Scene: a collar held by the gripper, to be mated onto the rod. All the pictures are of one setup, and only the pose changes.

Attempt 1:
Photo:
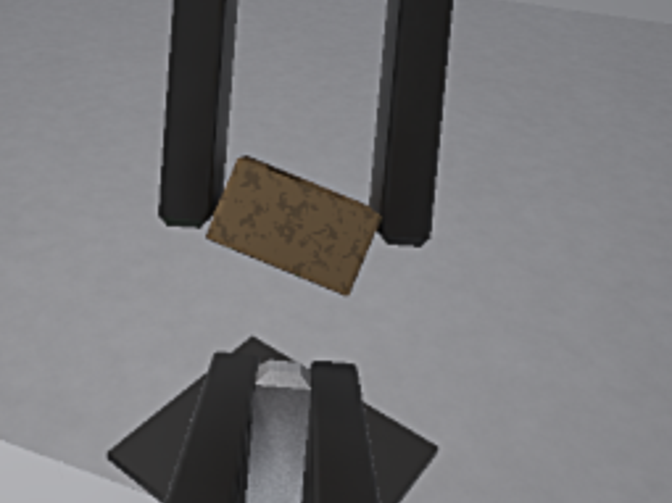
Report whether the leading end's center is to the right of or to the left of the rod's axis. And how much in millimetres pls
2.7 mm left
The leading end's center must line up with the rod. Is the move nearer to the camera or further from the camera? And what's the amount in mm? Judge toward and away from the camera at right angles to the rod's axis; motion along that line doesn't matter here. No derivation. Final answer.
6.5 mm nearer
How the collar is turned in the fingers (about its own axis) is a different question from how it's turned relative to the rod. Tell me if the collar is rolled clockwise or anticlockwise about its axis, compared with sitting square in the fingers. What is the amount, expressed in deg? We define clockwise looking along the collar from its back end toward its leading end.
0°
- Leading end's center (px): (278, 256)

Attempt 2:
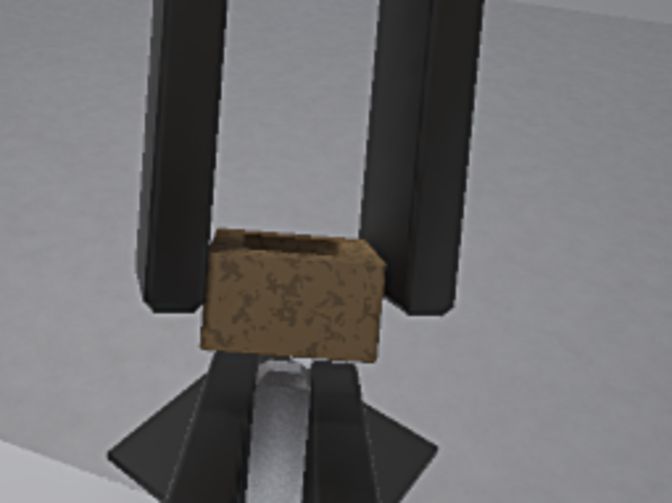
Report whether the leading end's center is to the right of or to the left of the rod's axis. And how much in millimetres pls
0.2 mm left
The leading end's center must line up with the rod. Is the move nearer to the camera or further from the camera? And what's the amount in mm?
10.3 mm further
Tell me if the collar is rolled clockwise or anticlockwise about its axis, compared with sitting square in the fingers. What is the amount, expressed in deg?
13° clockwise
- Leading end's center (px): (286, 333)

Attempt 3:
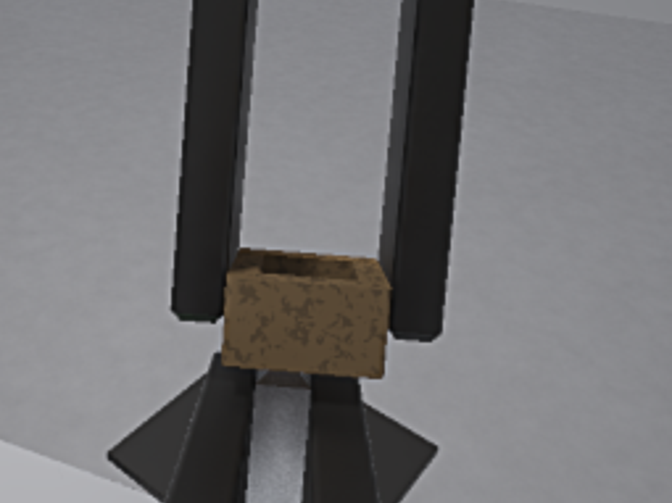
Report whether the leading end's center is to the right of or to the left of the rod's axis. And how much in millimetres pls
2.8 mm right
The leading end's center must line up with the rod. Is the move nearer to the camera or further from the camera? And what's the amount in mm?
0.4 mm further
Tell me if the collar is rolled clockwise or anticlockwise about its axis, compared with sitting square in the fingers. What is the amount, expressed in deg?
0°
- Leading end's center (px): (302, 348)

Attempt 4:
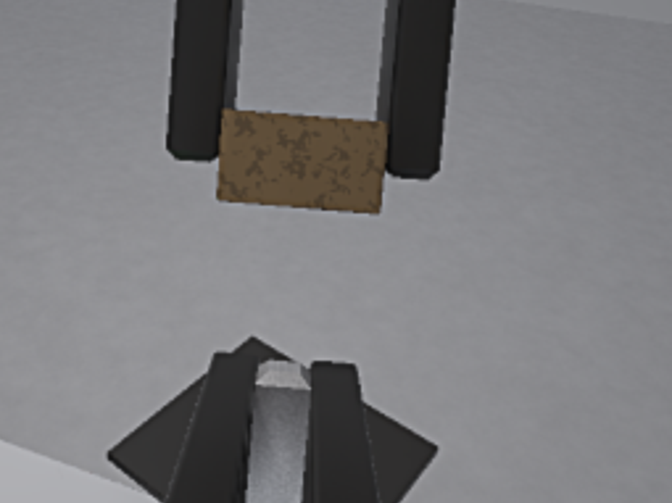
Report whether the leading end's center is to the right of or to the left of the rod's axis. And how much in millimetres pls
0.0 mm
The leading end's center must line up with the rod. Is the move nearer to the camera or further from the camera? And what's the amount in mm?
0.0 mm
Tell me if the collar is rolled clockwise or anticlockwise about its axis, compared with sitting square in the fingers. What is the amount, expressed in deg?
0°
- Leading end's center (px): (298, 198)

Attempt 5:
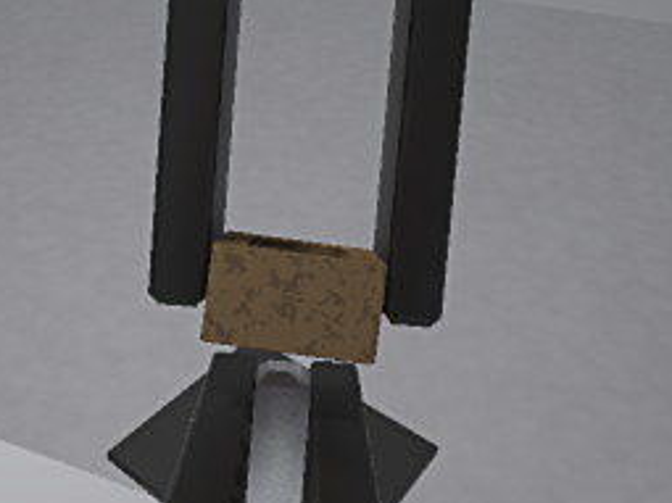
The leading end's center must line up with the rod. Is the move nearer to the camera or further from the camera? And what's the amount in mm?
9.0 mm further
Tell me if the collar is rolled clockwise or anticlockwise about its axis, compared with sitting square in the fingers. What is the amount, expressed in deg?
0°
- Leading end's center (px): (288, 334)

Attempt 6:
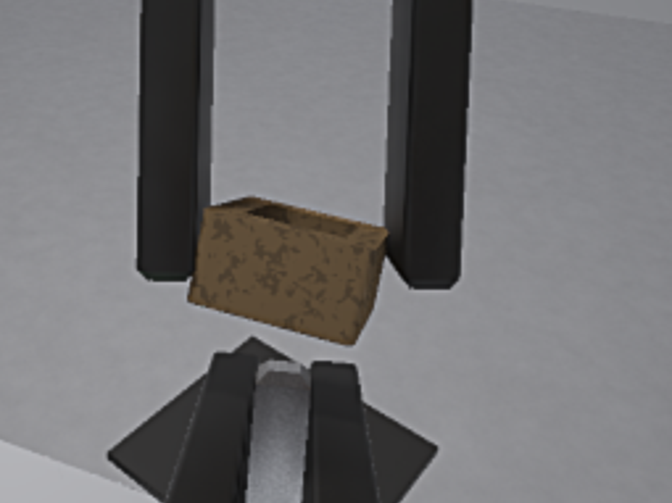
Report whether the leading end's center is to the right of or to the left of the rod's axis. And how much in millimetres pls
0.5 mm left
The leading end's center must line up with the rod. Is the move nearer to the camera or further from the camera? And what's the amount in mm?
9.4 mm further
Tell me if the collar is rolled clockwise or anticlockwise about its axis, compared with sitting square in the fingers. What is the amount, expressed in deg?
14° clockwise
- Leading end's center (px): (286, 305)

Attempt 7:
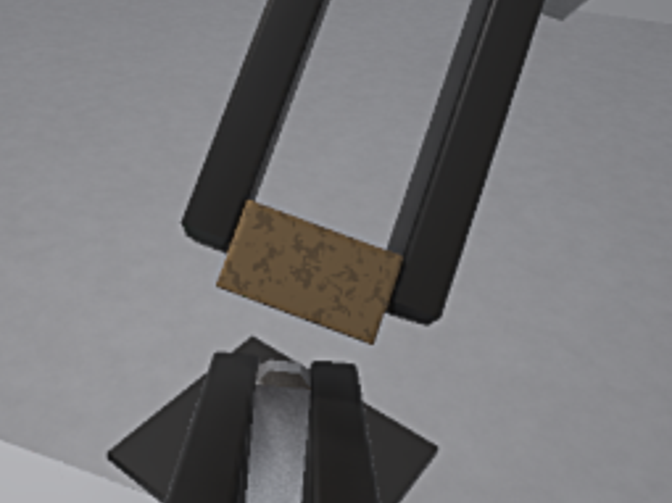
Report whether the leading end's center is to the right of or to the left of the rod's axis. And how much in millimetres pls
0.4 mm right
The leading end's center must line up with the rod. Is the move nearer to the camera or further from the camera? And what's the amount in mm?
4.0 mm further
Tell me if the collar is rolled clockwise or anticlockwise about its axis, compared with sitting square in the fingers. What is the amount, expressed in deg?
0°
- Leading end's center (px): (291, 313)

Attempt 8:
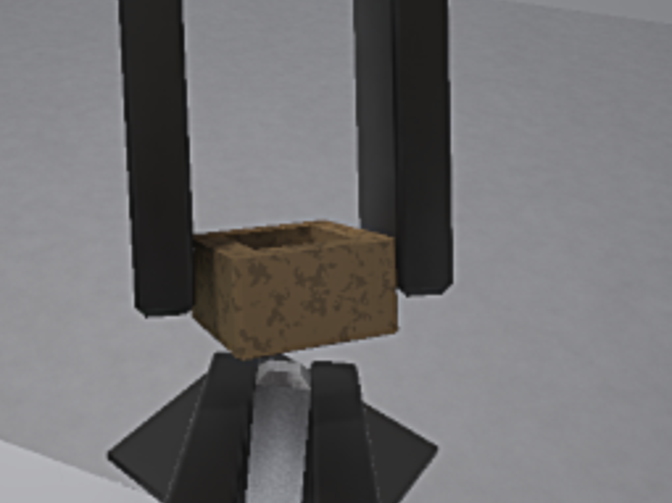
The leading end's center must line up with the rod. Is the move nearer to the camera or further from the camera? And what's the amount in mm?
10.5 mm further
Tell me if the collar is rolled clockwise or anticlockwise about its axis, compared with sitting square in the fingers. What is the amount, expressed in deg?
12° anticlockwise
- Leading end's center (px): (289, 325)
